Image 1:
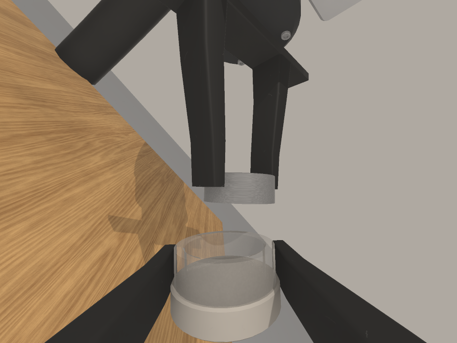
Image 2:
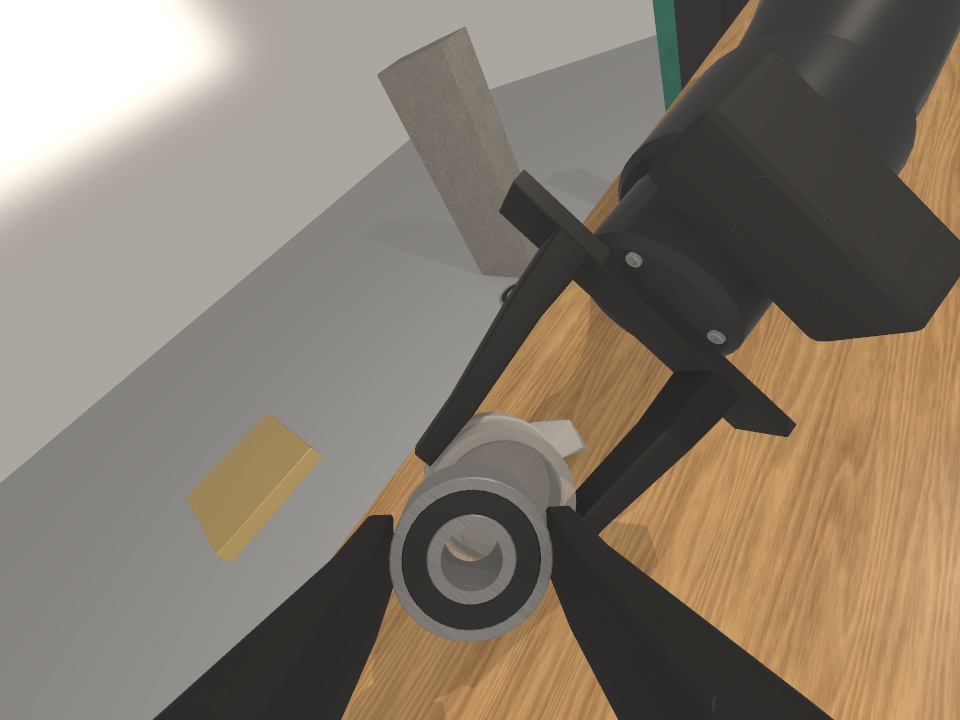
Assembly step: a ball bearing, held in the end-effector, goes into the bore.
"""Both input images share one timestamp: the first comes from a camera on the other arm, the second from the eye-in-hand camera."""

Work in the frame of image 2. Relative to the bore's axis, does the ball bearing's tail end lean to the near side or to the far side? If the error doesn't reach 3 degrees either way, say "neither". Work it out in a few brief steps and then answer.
If it were straight, the ball bearing would be seen about 24° from end-on
It's seen about 23° from end-on
Its tail end leans 24 - 23 = 1° to the near side, so its leading end points to the far side
Answer: neither
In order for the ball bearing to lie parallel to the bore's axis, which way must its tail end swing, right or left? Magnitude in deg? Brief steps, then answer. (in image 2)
Leading end at [470, 533]
10 mm back along its center line: [471, 553]
If it were straight, that would be at [474, 554]
The difference has a component of 3.2 px left
At about 4.74 px/mm, that's 3.2 / 4.74 = 0.7 mm
Its tail end leans asin(0.7 / 10) = 4° that way, so its leading end points right
Answer: 4 degrees right
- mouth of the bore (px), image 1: [224, 243]
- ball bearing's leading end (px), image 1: [239, 201]
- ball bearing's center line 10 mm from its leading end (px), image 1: [239, 181]
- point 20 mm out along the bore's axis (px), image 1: [223, 197]
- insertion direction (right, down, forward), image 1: [0.03, 1.00, -0.07]
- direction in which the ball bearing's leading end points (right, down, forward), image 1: [-0.03, 0.99, -0.12]
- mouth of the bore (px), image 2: [502, 503]
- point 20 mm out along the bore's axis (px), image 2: [516, 534]
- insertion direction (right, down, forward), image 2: [-0.11, 0.01, 0.99]
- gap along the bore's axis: 17.1 mm
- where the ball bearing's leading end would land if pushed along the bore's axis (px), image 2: [465, 507]
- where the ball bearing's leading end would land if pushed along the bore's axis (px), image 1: [240, 237]
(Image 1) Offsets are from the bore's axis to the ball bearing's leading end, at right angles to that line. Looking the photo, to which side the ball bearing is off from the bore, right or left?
Right
